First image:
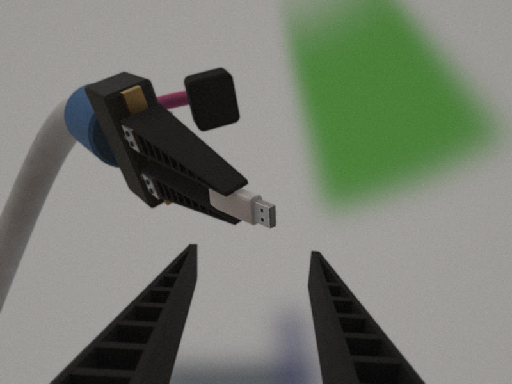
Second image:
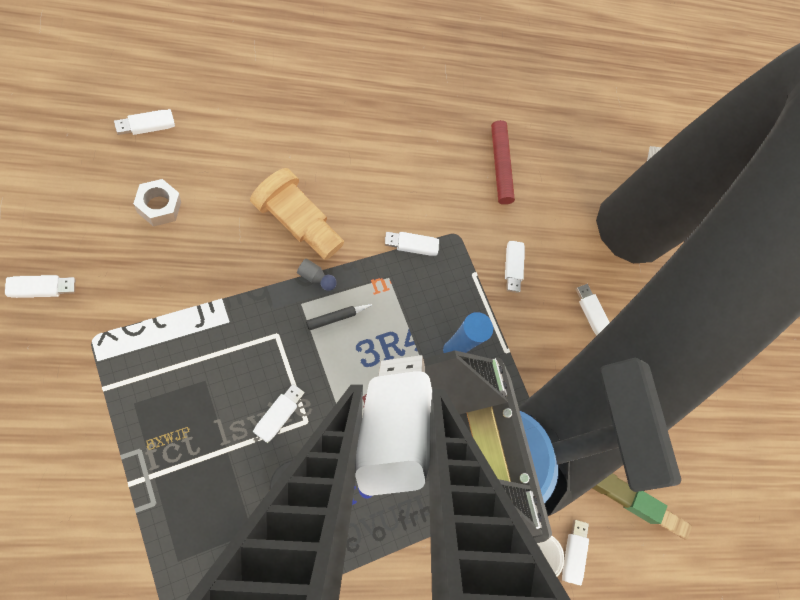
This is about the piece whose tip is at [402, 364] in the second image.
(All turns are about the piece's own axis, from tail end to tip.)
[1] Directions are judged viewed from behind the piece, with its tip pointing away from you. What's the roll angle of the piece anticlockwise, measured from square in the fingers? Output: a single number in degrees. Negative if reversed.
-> 14
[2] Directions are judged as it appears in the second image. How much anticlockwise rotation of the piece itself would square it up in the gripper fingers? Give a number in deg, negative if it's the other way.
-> -14
